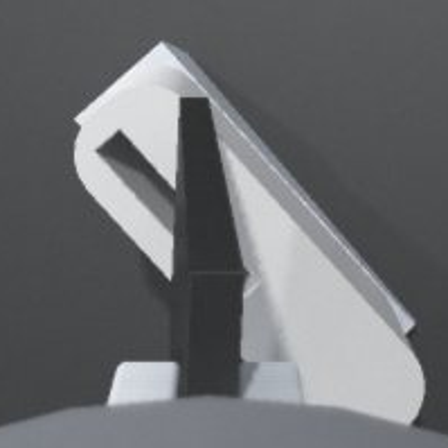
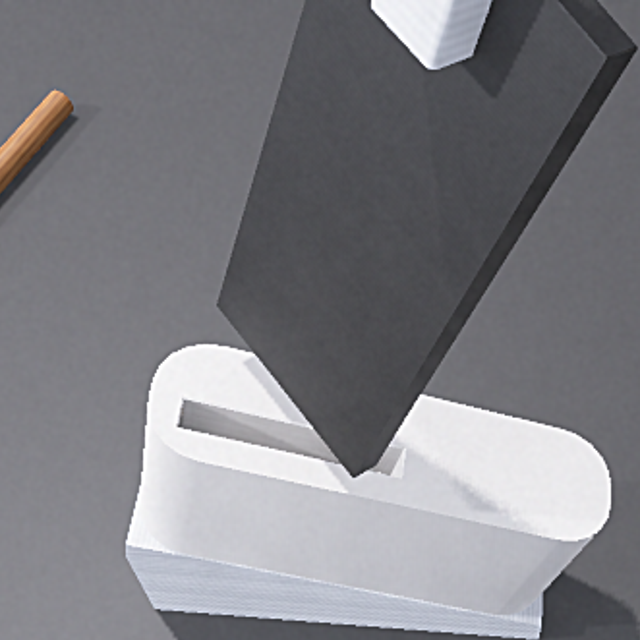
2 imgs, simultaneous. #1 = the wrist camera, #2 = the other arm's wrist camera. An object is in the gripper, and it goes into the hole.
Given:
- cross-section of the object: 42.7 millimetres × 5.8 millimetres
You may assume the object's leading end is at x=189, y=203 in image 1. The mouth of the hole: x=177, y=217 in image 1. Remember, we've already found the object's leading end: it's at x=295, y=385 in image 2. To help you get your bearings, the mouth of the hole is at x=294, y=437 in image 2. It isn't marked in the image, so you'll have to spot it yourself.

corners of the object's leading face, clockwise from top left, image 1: x=179, y=97, x=208, y=97, x=199, y=308, x=170, y=308
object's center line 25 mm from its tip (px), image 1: x=192, y=244
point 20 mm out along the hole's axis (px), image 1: x=173, y=243
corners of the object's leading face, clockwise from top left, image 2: x=216, y=306, x=240, y=295, x=376, y=466, x=352, y=479
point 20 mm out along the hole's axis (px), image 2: x=312, y=380
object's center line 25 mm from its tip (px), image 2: x=330, y=306
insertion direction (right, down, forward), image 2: [-0.30, 0.42, 0.85]
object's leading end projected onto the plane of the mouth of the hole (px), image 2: x=288, y=412
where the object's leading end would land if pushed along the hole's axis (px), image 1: x=190, y=192
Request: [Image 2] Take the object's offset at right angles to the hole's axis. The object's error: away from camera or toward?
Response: Away from the camera.
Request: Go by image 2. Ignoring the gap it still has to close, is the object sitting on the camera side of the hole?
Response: No
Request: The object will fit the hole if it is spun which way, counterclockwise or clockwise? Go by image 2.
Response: counterclockwise
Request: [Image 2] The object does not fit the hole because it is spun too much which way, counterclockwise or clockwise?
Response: clockwise
